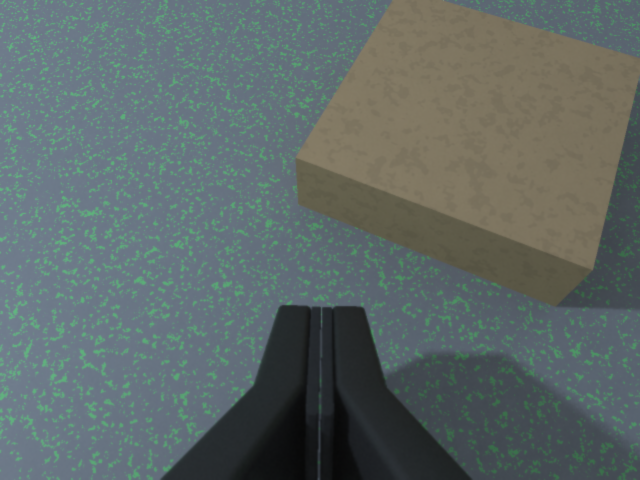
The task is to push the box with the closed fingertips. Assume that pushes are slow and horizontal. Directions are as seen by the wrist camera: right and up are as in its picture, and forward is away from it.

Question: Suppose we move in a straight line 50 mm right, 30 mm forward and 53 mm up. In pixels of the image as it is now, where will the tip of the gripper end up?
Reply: (509, 132)

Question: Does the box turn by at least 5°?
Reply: Yes
